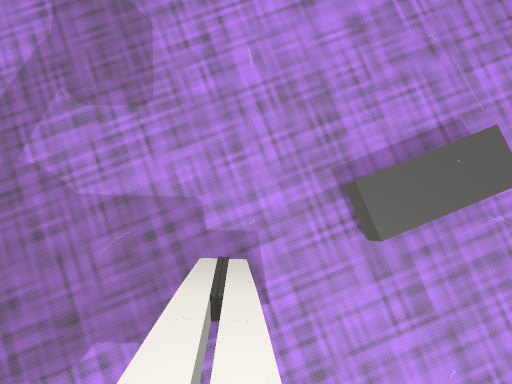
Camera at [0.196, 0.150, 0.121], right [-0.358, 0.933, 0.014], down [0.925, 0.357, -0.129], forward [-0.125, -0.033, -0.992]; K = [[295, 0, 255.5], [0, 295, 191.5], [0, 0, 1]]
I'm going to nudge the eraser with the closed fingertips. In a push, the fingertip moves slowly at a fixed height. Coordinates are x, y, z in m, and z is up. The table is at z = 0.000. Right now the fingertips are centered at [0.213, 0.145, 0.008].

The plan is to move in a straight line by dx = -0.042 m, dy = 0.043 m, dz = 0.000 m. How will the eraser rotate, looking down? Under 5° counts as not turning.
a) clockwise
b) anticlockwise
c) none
c
